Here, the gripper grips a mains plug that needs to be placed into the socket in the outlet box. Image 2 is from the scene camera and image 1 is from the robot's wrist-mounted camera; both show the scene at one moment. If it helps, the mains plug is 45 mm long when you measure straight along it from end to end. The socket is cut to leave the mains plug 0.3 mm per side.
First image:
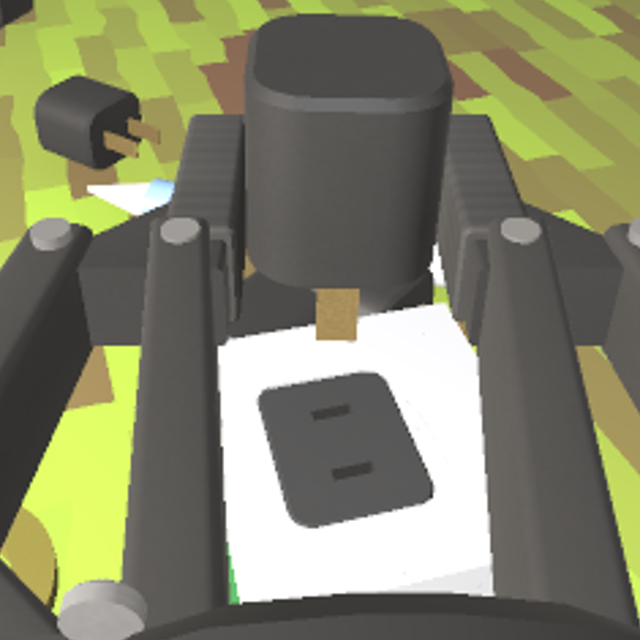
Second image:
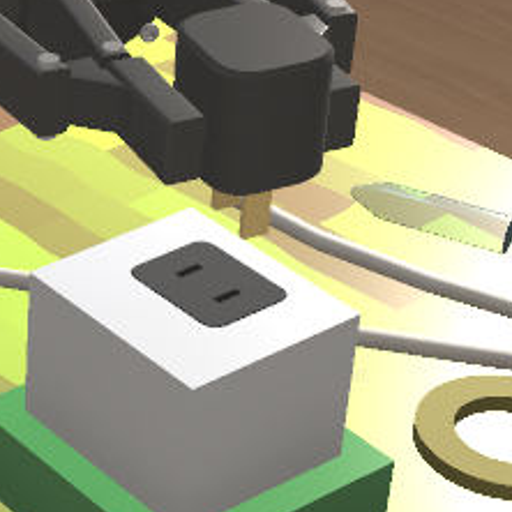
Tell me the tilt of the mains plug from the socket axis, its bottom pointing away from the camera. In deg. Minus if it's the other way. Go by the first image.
-1

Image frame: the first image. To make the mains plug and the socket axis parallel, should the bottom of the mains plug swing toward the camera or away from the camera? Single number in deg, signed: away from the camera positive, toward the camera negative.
1

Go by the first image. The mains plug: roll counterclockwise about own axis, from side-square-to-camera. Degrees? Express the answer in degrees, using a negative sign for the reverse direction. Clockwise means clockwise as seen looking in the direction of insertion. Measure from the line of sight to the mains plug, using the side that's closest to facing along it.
4

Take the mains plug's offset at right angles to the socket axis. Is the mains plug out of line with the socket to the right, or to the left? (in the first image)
left

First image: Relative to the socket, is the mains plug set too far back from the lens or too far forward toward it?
Too far back from the lens, 8.2 mm.

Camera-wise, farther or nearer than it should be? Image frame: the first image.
Farther

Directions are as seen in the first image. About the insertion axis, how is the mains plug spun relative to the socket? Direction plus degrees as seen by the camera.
CW 14°

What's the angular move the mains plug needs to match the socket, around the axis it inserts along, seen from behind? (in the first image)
14 degrees counterclockwise

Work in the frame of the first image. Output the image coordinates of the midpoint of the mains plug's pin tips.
(334, 312)

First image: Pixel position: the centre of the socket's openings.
(342, 440)

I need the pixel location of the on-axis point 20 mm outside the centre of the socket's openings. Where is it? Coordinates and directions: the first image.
(345, 352)

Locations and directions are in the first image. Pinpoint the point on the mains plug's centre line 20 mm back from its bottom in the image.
(339, 209)

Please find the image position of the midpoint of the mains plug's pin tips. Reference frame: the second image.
(239, 221)

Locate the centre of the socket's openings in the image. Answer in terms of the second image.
(208, 283)

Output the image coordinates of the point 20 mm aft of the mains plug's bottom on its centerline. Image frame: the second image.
(245, 142)

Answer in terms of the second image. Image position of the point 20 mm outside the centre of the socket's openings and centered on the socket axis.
(214, 207)

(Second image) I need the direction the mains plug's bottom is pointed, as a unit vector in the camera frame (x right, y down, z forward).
[0.05, 0.82, 0.57]

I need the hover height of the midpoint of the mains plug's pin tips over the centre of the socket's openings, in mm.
20.9

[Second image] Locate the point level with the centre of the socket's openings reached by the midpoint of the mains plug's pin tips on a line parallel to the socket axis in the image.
(231, 301)

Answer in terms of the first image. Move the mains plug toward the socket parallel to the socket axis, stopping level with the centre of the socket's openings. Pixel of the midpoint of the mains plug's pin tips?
(332, 403)
